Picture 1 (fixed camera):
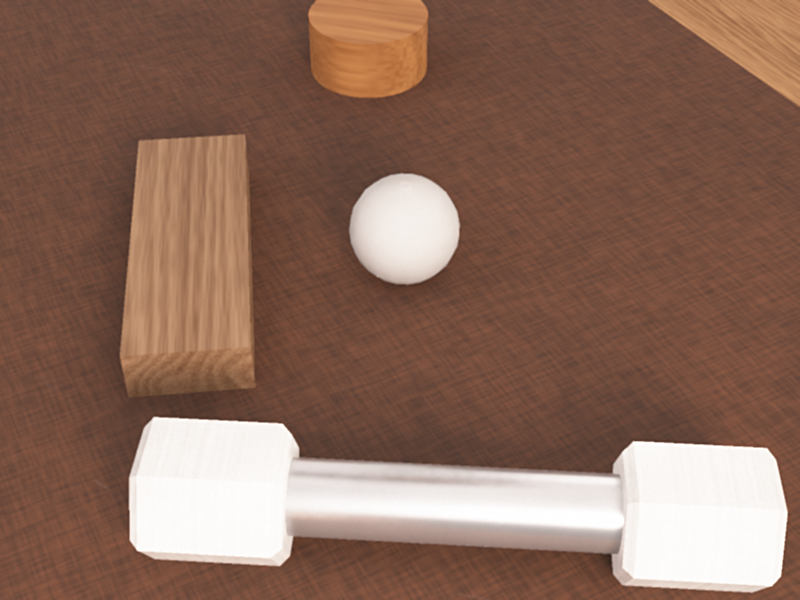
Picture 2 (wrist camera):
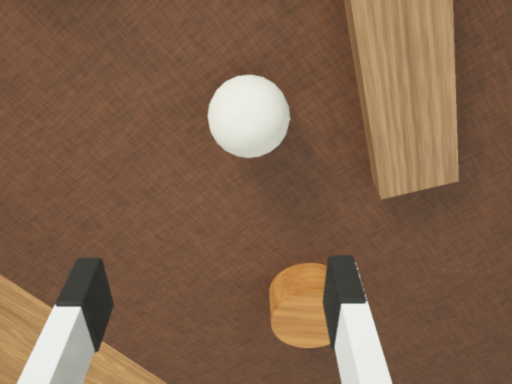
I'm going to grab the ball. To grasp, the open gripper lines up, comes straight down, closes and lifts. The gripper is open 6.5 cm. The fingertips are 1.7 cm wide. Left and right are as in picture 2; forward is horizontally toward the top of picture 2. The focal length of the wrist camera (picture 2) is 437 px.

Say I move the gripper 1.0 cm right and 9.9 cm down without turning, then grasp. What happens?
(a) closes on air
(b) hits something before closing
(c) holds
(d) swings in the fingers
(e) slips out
e

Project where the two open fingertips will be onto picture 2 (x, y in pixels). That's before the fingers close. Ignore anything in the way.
(183, 135) and (316, 135)

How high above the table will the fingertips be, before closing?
3.9 cm
